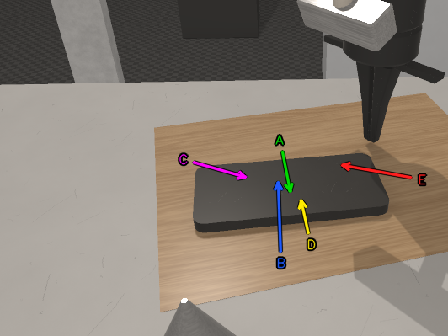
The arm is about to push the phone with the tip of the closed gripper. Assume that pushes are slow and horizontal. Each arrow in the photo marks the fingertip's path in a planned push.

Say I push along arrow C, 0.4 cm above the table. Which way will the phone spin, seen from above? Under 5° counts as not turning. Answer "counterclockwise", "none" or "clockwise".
counterclockwise
